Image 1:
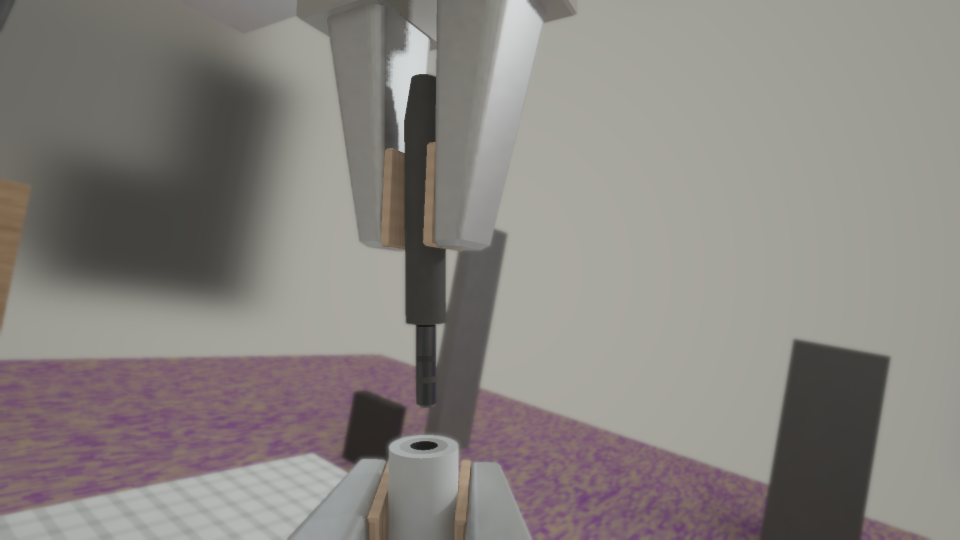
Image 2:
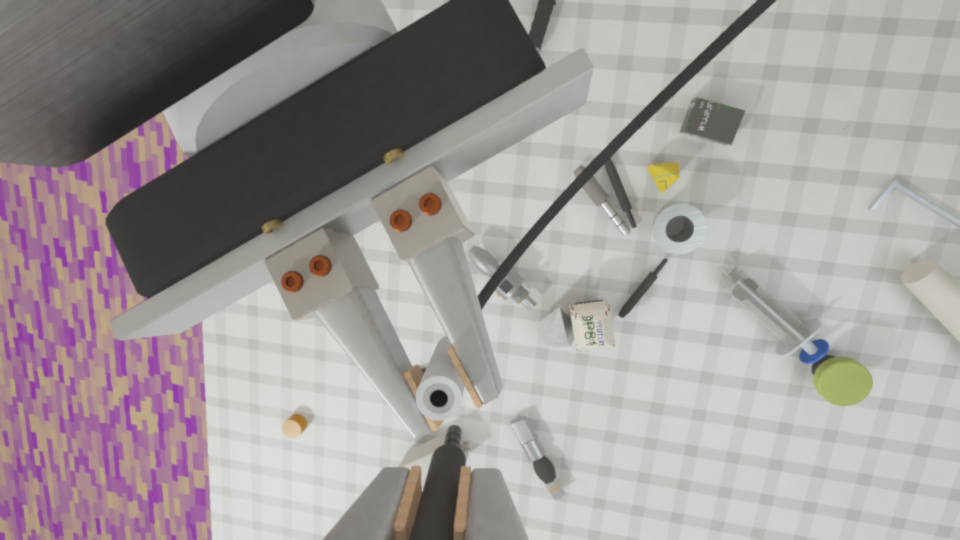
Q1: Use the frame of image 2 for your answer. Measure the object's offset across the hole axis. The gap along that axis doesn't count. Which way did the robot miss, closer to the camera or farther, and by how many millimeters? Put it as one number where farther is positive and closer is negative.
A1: +4.8 mm

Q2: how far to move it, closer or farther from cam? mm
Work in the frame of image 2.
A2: closer, 4.8 mm

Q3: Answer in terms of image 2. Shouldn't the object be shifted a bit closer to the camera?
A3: Yes

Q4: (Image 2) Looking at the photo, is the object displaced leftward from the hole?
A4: No

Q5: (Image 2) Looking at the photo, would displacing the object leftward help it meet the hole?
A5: Yes

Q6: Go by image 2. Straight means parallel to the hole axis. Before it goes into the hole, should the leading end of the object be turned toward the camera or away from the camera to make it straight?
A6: toward

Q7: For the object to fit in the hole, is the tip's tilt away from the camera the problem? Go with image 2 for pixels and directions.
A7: Yes

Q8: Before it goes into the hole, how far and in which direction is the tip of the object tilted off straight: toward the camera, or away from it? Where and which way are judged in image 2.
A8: 2.0° away from the camera
